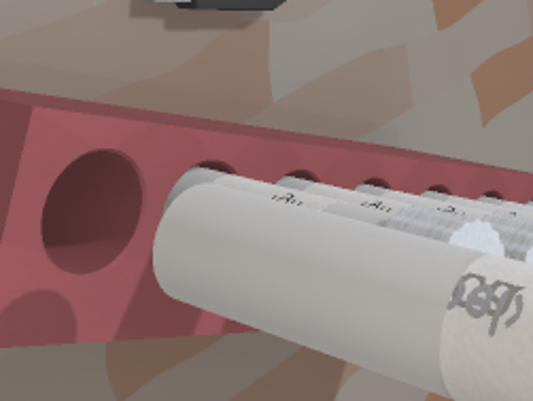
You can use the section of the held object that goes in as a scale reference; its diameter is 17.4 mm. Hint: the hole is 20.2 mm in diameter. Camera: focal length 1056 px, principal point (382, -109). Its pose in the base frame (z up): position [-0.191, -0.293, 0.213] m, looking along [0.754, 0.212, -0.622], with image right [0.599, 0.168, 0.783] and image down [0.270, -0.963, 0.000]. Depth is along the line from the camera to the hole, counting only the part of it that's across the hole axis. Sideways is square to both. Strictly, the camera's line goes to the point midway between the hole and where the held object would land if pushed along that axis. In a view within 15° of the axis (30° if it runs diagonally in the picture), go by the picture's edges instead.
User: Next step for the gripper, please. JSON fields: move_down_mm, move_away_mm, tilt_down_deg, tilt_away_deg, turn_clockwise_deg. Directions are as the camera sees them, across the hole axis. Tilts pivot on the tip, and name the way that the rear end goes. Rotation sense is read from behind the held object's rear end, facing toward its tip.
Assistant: {"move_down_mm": 0.4, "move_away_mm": 0.2, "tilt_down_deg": 0, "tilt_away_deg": 0, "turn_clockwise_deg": 0}
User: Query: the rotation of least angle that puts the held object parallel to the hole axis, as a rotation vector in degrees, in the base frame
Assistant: [0, 0, 0]
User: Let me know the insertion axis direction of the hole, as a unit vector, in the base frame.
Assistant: [0.00, 0.00, -1.00]
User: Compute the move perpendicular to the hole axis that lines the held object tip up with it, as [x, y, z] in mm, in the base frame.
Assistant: [0.1, -0.4, 0.0]
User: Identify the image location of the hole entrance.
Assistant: (96, 212)
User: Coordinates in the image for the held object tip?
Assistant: (193, 240)
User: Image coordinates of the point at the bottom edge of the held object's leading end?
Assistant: (175, 292)
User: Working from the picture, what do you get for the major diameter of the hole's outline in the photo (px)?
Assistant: 128
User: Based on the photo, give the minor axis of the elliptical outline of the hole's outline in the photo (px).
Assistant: 94
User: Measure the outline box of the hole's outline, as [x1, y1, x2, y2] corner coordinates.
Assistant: [43, 151, 143, 274]
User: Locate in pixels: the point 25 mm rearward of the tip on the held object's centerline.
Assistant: (314, 277)
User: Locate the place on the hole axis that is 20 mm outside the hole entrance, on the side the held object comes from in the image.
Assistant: (175, 237)
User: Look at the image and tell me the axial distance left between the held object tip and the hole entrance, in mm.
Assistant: 24.3
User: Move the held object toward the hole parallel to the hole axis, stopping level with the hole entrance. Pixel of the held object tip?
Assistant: (95, 210)
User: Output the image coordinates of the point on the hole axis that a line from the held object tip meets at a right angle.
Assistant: (193, 242)
